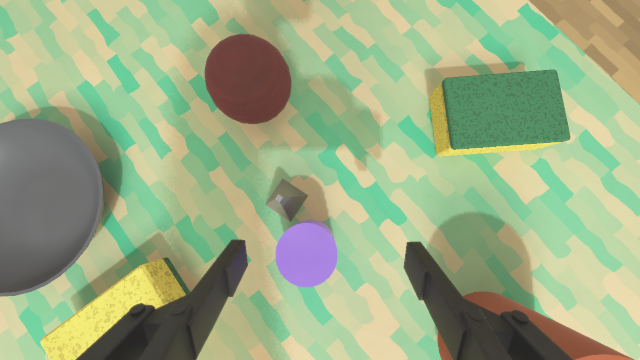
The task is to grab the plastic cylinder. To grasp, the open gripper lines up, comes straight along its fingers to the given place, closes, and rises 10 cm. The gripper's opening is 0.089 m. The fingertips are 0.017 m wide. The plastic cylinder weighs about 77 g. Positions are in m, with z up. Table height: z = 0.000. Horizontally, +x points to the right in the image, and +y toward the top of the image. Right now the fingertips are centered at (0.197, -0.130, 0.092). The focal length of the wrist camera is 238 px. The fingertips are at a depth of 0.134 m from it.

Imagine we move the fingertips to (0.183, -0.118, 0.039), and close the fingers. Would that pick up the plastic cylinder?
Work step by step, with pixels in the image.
Open fingertips: (251, 225) and (364, 226)
Their height above the table: 0.039 m
Way in: clear.
The fingers overlap it by 0.021 m from their tips.
Width at the pads: 0.043 m
Once gripped, the pads press on it about 10° from head-on.
Weight: about 77 g
Center of mass: (309, 248)
The pads can hold that.
Answer: Yes.

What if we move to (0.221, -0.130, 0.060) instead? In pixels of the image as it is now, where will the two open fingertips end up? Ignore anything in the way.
(295, 244) and (424, 246)

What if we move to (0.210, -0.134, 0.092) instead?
(269, 260) and (429, 263)

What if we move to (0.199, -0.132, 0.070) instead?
(261, 250) and (397, 252)

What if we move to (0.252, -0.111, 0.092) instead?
(344, 218) and (503, 220)

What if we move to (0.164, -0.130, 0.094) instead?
(186, 253) and (345, 255)

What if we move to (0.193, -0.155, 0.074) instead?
(247, 289) and (390, 291)

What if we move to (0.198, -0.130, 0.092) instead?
(248, 252) and (406, 254)
